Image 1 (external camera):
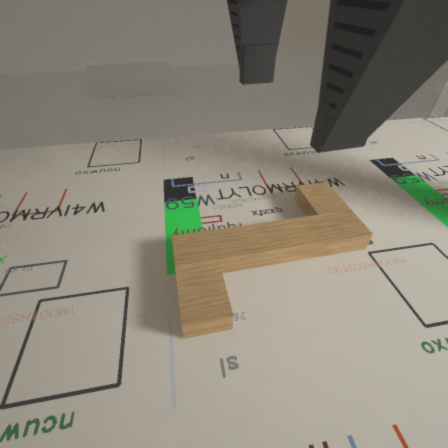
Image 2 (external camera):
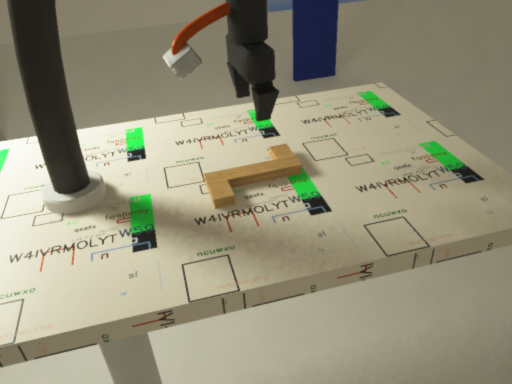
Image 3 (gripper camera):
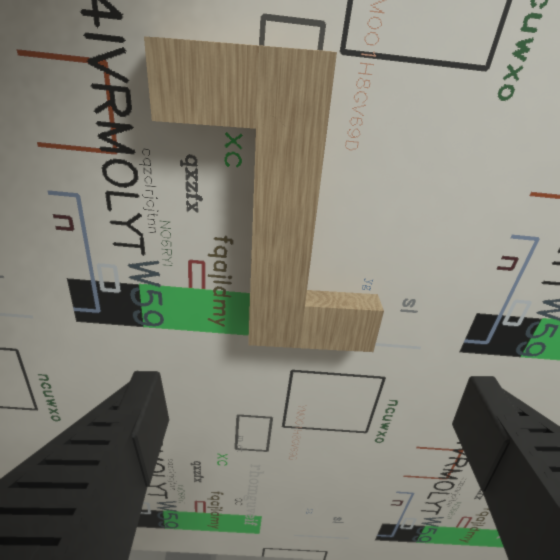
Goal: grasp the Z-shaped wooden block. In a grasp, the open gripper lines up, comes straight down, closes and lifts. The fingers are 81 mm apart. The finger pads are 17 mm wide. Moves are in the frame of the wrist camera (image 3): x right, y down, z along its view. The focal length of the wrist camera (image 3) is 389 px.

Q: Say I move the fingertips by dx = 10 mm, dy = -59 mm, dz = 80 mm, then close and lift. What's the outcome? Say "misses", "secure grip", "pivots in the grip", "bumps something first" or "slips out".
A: secure grip
